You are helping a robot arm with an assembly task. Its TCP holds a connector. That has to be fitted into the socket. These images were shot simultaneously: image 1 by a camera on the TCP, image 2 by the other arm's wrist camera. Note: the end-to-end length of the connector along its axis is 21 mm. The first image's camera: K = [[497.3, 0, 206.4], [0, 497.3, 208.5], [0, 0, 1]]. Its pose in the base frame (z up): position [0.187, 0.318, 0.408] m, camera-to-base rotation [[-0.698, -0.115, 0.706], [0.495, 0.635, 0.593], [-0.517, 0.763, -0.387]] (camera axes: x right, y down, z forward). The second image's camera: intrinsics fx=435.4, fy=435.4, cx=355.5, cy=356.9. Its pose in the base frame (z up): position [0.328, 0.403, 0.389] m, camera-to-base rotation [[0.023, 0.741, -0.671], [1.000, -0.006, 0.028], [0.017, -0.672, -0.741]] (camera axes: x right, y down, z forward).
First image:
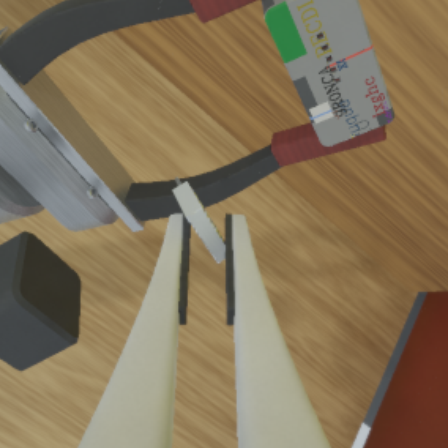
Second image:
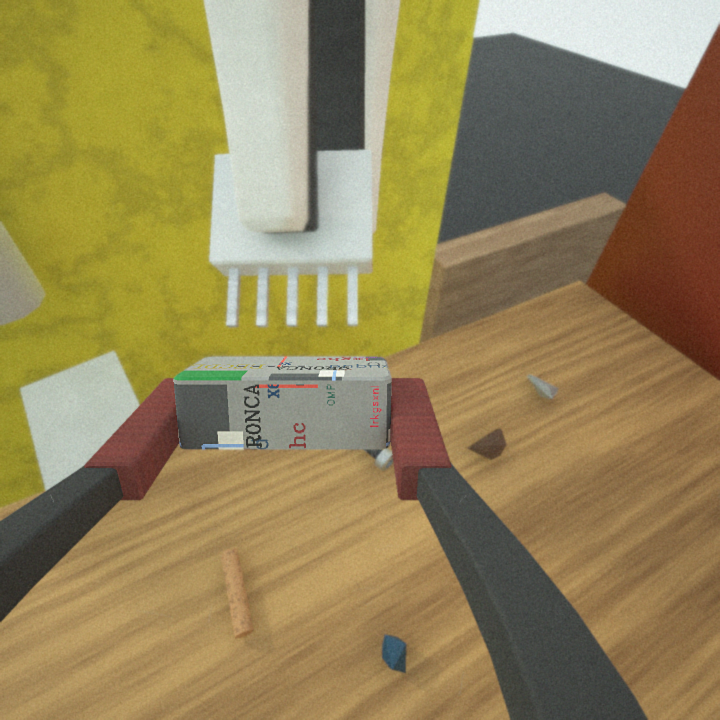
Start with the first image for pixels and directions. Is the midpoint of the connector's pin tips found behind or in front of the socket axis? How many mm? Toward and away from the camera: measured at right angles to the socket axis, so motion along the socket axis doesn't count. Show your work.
The first image: leading end at (188, 196), socket at (329, 59)
The second image: leading end at (292, 325), socket at (271, 365)
Let g be the gap along the axis, d the offset away from the first image's camera, and s the offset to the right in the first image
s ≈ -41.9 mm
In the first image it looks 19.5 mm out along the axis: 0.49 g + 0.83 d + 0.27 s = 19.5
In the second image it looks 4.5 mm out along the axis: 0.98 g - 0.11 d + 0.19 s = 4.5
Solving: g = 15.8 mm, d = 27.8 mm
So: behind, 27.8 mm
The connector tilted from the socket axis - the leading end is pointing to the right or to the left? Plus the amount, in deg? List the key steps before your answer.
Leading end at (188, 196)
20 mm back along its center line: (209, 235)
If it were straight, that would be at (185, 248)
The difference has a component of 26.2 px to the right
At about 3.9 px/mm, that's 26.2 / 3.9 = 6.7 mm
Its tail end leans asin(6.7 / 20) = 20° that way, so its leading end points to the left
So: left, 20°
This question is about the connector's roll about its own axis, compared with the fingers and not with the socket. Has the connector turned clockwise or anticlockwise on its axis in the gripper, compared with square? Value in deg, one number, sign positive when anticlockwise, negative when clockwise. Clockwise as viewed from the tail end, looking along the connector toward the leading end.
27
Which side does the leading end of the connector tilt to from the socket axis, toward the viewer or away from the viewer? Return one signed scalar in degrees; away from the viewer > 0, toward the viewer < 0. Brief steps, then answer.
If it were straight, the connector would be seen about 42° from end-on
It's seen about 35° from end-on
Its tail end leans 42 - 35 = 7° toward the viewer, so its leading end points away from the viewer
So: 7
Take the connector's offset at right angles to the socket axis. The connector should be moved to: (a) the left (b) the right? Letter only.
b
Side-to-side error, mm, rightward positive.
-41.9 mm
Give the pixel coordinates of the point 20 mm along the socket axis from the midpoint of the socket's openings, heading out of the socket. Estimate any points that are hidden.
(344, 99)
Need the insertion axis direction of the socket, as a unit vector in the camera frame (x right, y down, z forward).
[0.01, -0.69, 0.73]
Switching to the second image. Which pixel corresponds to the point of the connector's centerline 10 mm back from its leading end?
(294, 243)
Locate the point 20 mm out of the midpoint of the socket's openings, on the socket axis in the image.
(267, 278)
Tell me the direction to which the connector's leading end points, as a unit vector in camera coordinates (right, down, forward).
[0.00, 0.99, -0.15]
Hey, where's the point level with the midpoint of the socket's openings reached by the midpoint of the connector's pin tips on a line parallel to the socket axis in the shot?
(296, 455)
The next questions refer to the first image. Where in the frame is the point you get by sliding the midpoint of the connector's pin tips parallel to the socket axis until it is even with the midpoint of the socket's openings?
(190, 161)
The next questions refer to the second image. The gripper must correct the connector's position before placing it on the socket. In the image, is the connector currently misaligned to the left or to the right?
To the right
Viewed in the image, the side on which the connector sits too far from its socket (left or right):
Right
